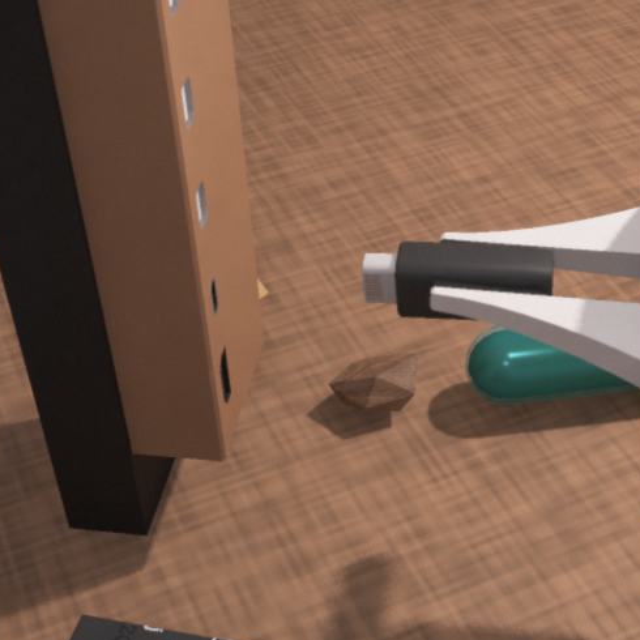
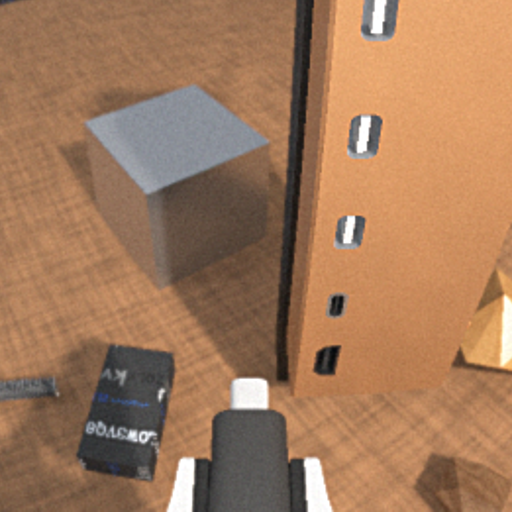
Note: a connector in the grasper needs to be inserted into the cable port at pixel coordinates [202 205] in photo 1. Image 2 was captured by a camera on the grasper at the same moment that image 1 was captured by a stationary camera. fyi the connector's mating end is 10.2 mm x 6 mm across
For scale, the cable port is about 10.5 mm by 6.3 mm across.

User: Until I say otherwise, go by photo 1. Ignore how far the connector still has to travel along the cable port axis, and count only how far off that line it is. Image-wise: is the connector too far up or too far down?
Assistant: Too far down
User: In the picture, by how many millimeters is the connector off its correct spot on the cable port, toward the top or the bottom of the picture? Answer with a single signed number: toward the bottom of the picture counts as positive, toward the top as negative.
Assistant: +13 mm
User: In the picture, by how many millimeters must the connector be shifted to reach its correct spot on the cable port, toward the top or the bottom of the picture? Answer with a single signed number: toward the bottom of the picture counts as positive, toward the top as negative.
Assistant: -13 mm
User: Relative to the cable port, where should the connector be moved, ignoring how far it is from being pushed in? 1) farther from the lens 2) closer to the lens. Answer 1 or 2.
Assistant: 1
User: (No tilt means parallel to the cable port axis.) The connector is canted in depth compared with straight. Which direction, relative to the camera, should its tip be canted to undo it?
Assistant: Toward the camera
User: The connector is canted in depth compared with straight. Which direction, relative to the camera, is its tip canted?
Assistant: Away from the camera
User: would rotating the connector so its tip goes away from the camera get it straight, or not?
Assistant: no
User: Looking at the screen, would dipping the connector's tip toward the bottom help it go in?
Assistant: No
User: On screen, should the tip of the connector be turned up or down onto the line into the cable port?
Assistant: up
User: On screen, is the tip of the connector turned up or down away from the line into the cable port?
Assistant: down
